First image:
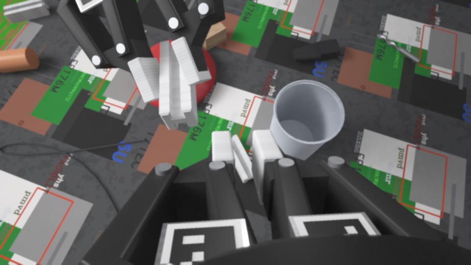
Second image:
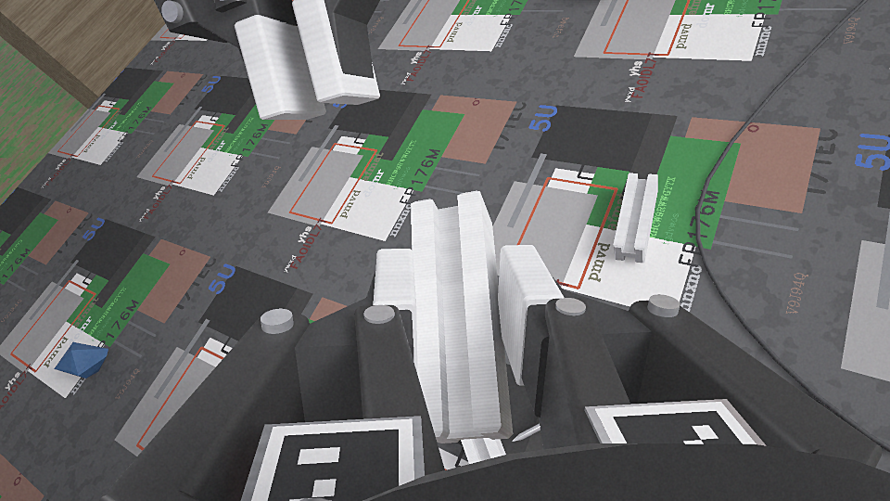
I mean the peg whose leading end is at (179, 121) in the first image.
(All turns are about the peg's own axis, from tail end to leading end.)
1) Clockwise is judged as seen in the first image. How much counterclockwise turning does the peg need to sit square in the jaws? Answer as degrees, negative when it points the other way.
18
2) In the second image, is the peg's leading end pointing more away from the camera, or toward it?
Away
